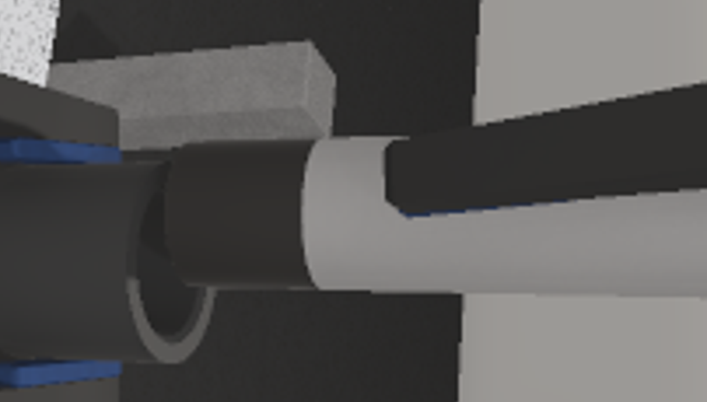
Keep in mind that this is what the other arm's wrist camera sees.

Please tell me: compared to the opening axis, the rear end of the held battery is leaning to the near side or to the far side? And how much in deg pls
4 degrees to the far side

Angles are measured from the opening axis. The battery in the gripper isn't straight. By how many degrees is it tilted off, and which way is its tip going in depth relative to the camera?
4°, tip toward the camera

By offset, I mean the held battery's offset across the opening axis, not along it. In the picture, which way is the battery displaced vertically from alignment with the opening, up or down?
Up

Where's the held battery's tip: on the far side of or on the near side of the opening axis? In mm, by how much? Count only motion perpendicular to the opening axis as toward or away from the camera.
0.4 mm to the far side

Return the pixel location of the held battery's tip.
(189, 214)

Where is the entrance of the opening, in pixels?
(175, 262)

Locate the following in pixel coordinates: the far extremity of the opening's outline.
(206, 260)

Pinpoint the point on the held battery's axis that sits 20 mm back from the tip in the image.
(391, 213)

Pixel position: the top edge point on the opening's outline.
(174, 187)

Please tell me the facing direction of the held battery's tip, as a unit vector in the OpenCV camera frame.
[-0.94, -0.01, 0.35]

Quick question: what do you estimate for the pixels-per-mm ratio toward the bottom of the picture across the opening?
10.2

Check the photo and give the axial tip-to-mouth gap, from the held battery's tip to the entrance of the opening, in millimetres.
1.4

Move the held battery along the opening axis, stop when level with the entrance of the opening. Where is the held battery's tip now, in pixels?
(176, 214)

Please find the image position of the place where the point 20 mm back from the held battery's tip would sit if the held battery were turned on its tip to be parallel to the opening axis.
(388, 211)

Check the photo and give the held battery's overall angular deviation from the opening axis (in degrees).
4
